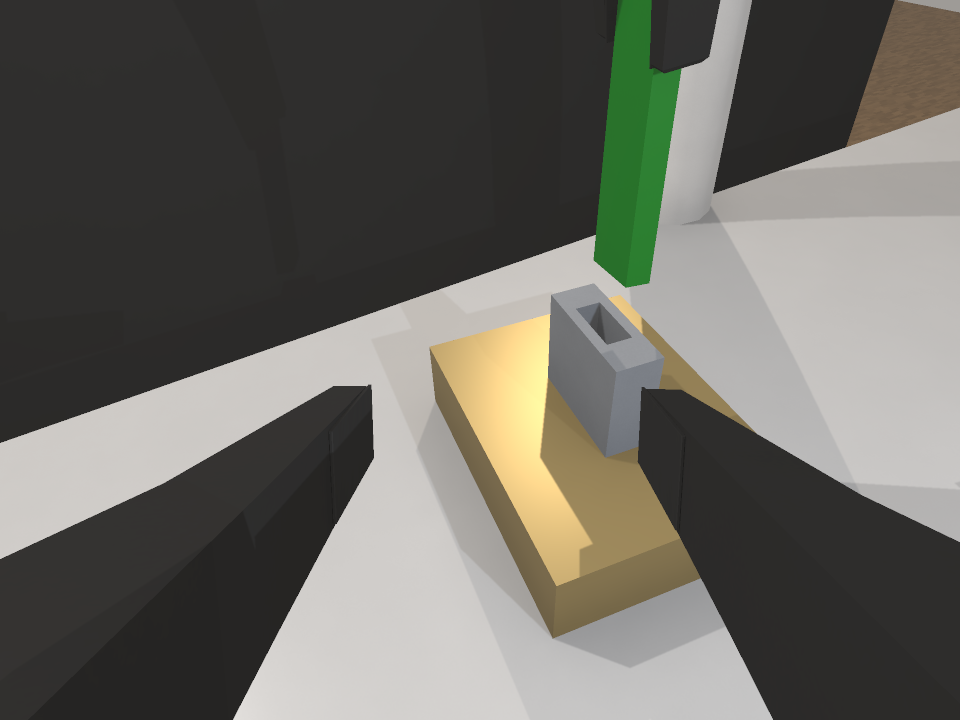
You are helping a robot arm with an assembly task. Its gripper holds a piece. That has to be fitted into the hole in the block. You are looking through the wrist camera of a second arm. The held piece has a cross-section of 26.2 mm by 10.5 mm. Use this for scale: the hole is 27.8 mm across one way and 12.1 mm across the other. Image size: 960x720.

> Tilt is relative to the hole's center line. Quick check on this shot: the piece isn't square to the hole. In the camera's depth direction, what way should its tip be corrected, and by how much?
Away from the camera, 7°

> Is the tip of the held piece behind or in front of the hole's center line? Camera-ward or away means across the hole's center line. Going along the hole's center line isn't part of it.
in front

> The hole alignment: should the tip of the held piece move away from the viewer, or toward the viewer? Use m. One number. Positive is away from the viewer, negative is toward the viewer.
0.003

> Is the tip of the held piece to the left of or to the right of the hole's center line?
right

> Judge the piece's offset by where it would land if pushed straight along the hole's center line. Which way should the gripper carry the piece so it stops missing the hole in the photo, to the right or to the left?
It should carry it to the left.

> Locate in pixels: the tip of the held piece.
[620, 271]

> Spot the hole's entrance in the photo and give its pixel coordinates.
[603, 322]

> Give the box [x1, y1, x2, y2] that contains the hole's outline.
[575, 302, 632, 344]

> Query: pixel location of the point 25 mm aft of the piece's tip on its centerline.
[627, 212]

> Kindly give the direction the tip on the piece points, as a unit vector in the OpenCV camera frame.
[0.01, 0.83, 0.56]

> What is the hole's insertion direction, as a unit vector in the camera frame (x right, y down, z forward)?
[0.04, 0.76, 0.65]

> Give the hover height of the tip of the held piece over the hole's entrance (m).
0.028

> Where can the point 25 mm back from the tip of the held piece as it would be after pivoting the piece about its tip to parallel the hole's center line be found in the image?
[627, 215]

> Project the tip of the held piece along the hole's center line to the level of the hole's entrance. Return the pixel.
[613, 327]

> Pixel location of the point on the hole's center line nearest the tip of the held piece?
[609, 267]
